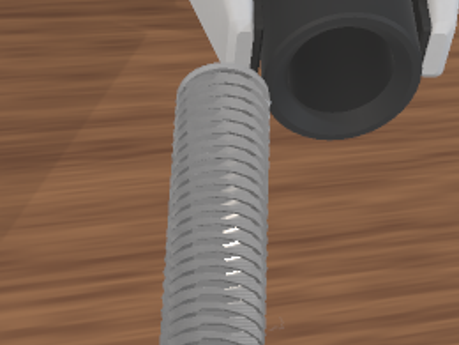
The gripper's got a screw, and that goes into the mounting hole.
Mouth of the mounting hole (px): (341, 82)
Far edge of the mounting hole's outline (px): (343, 122)
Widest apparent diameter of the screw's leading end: 92 px
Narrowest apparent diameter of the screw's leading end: 67 px
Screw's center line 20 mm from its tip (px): (217, 222)
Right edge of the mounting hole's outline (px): (396, 74)
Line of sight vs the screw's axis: 46°
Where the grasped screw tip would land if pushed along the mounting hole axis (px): (222, 79)
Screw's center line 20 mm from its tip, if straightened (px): (229, 212)
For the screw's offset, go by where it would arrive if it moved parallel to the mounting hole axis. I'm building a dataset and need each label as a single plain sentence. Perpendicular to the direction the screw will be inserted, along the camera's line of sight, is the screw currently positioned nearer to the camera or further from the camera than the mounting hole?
It is positioned nearer to the camera.
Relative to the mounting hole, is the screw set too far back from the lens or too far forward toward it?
Too far forward toward the lens, 3.1 mm.
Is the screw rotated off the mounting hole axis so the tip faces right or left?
Right
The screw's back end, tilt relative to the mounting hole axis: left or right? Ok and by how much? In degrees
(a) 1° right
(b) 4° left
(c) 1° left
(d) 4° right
b
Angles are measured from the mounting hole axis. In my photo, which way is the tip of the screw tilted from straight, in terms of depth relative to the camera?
Toward the camera
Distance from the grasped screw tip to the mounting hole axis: 15.2 mm
